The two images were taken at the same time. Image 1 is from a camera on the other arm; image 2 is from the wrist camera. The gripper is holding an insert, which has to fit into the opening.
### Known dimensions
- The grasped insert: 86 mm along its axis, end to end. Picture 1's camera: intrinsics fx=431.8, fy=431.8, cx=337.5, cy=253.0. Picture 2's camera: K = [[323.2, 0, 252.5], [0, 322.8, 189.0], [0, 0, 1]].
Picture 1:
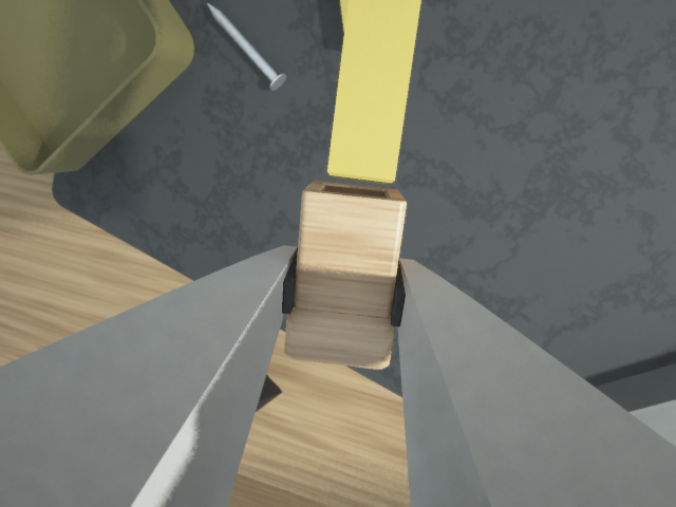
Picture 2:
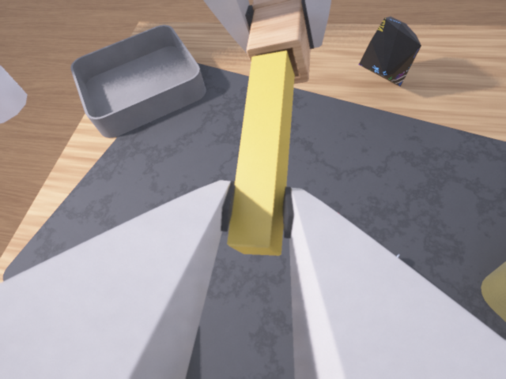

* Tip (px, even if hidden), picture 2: (274, 65)
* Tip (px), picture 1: (360, 180)
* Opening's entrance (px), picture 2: (278, 66)
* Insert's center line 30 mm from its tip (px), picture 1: (376, 55)
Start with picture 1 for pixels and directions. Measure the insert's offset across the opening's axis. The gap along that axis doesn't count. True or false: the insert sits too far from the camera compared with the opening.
False
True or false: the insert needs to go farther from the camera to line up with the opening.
True
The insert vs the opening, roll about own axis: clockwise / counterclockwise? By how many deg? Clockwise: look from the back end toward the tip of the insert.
0°
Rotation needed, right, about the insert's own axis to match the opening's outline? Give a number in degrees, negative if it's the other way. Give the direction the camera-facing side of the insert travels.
0
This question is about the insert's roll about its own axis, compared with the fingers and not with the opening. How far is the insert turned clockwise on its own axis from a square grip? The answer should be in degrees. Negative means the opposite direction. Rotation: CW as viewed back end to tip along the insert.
-20
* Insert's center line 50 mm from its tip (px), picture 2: (264, 162)
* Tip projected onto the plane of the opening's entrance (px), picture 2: (274, 60)
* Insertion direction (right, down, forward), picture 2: [0.12, -0.87, 0.47]
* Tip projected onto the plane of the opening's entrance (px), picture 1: (358, 192)
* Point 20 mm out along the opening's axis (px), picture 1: (363, 110)
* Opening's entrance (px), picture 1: (355, 190)
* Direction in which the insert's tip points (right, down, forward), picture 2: [0.10, -0.93, 0.35]
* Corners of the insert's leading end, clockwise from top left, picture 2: (254, 56), (285, 51), (292, 73), (263, 78)
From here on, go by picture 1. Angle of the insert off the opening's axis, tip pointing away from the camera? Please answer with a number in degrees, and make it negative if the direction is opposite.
-7
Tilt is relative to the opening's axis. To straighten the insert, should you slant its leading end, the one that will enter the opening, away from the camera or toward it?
away
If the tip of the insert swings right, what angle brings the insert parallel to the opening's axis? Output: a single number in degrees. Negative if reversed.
1
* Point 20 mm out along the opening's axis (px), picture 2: (274, 97)
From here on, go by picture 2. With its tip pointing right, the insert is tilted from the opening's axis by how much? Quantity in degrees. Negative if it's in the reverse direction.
-1
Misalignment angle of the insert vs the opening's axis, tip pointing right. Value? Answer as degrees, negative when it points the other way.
-1
